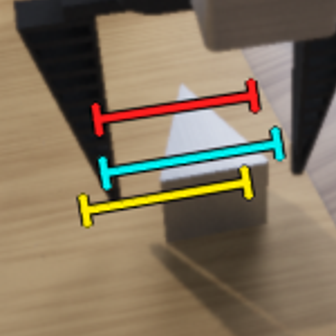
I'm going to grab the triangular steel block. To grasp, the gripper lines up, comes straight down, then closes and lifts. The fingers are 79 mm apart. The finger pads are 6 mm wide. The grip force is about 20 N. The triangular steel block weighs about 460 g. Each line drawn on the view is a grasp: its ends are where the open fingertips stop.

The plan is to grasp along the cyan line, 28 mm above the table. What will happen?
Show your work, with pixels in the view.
Open fingertips: (104, 173) and (277, 143)
Way in: clear.
The fingers overlap it by 9 mm from their tips.
Width at the pads: 33 mm
Once gripped, the pads press on it about 20° from head-on.
Weight: about 460 g
Center of mass: (204, 171), 1 mm horizontally from the middle of where it's gripped
The pads can hold that.
Answer: It's held firmly, and lifts cleanly.
